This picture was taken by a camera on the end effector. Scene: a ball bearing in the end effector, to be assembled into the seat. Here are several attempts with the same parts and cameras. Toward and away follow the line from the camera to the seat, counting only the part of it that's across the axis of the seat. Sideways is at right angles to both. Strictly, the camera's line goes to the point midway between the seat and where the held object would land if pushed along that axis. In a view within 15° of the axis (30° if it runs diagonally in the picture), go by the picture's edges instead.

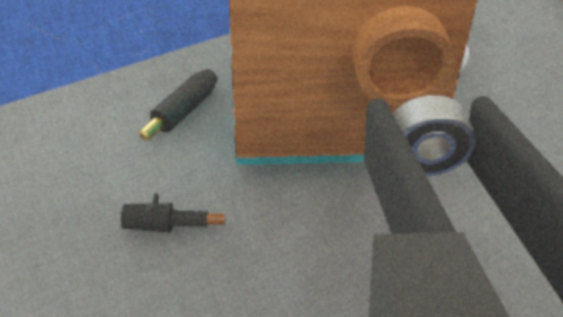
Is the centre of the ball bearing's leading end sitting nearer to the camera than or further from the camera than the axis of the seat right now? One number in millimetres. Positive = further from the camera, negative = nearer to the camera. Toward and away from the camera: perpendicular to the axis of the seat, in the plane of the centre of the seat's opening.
0

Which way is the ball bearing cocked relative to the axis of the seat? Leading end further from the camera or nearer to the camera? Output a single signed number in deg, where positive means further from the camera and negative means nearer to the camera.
0

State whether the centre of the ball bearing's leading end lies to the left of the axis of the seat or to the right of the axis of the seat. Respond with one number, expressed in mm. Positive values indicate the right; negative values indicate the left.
0

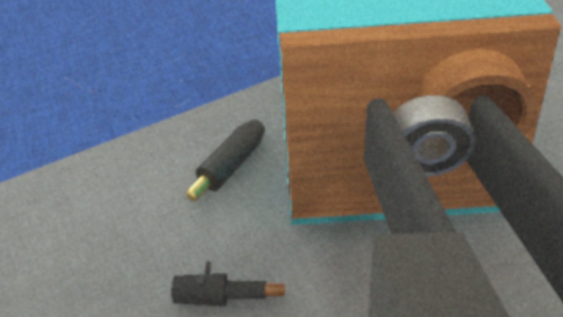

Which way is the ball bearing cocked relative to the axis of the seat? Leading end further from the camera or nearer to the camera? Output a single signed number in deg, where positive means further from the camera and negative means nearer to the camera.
-3

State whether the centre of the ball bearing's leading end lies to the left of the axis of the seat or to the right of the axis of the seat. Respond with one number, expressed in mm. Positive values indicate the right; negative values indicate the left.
-15

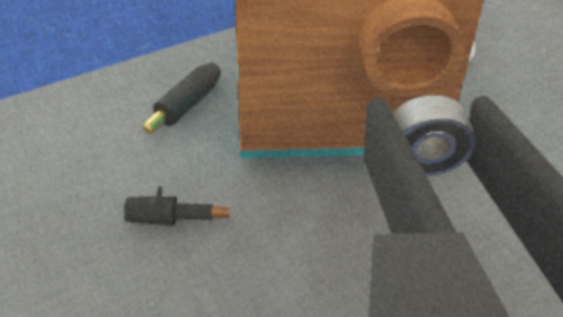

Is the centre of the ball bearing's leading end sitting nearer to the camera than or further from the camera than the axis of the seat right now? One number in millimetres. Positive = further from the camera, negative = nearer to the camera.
+4

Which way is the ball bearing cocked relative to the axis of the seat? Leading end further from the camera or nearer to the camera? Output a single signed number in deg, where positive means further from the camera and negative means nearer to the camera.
0

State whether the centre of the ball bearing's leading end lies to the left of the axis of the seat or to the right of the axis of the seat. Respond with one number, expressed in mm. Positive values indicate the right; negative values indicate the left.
-4

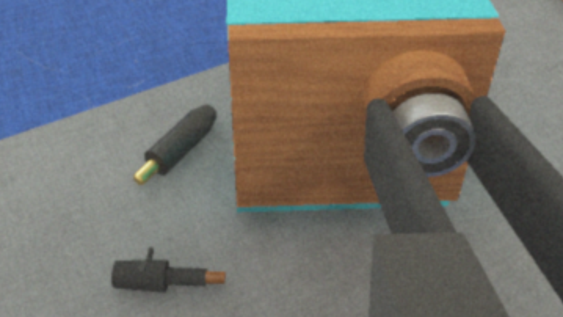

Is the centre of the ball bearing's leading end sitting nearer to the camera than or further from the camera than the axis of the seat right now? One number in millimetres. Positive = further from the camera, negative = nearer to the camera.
0

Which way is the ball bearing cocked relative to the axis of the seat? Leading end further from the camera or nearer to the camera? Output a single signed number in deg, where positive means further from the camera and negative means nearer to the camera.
+4

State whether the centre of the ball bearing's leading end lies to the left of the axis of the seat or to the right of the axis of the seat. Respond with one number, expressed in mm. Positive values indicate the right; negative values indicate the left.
0

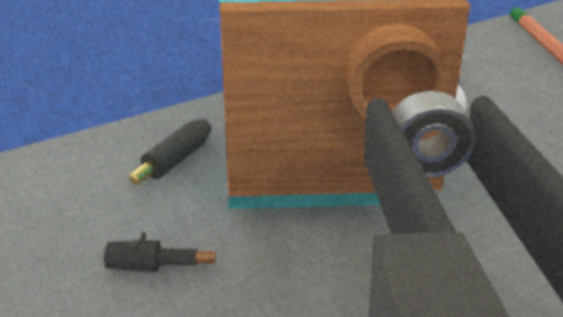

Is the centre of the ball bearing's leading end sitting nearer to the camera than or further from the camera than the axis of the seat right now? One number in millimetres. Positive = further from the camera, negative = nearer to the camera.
+3

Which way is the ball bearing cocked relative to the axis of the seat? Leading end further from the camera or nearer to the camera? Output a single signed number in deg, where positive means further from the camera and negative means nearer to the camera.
0

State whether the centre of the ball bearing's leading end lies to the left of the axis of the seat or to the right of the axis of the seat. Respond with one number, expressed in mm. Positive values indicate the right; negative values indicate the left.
+2

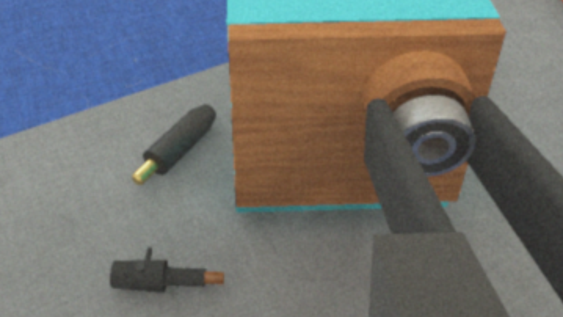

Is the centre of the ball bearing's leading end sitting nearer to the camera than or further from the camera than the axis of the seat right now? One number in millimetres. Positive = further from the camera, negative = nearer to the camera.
0

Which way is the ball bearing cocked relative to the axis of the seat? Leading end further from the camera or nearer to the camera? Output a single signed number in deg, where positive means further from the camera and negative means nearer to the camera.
0

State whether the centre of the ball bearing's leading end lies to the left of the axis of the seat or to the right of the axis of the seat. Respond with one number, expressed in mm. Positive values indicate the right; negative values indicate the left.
0

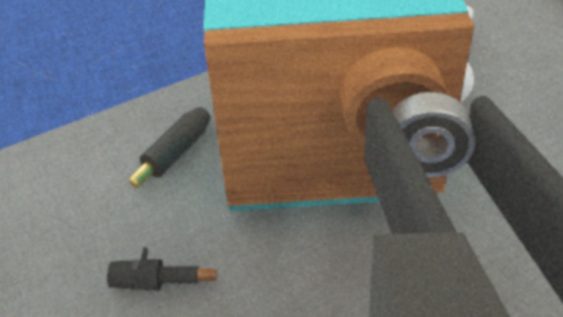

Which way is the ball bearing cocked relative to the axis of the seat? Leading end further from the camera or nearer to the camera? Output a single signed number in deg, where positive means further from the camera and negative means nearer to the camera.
+9

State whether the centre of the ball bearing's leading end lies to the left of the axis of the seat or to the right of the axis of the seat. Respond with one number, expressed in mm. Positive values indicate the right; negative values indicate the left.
+7

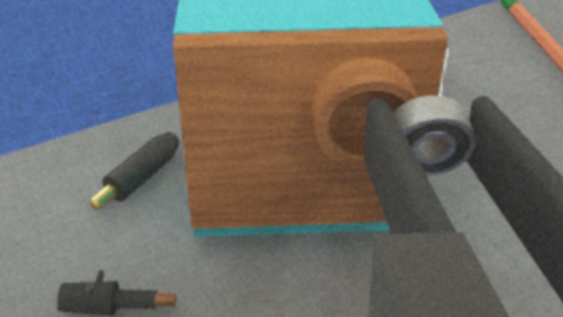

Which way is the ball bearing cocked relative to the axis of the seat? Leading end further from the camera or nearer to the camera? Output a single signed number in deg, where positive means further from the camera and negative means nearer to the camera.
-6

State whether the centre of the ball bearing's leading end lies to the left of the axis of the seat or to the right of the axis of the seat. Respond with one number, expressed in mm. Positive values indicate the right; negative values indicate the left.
+15
